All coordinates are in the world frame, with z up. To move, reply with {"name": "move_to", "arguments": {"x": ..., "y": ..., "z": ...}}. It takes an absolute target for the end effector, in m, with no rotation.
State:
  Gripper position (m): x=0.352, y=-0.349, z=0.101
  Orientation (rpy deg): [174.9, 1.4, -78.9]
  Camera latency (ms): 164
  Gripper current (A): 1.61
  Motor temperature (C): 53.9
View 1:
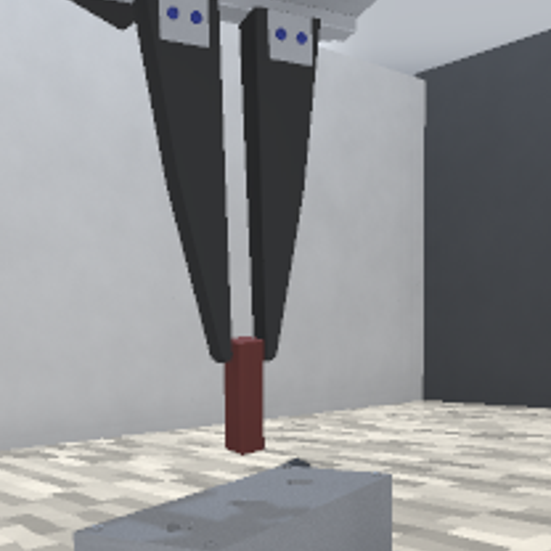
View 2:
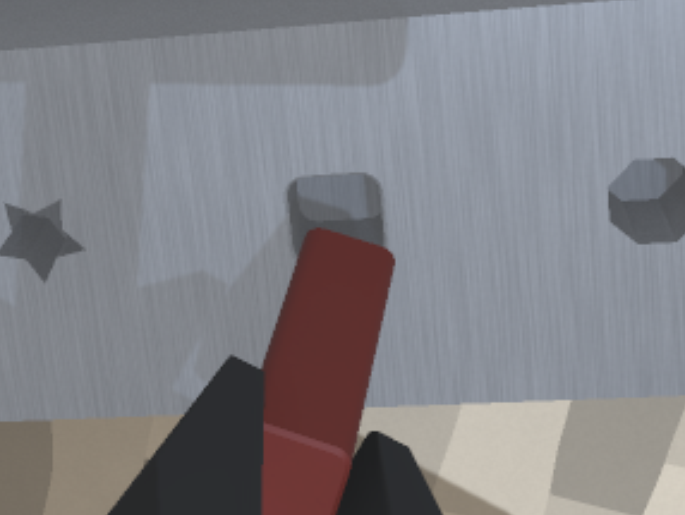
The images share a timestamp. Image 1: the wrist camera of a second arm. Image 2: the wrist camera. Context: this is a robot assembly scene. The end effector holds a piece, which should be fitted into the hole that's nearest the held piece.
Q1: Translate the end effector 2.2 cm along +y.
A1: {"name": "move_to", "arguments": {"x": 0.352, "y": -0.327, "z": 0.101}}
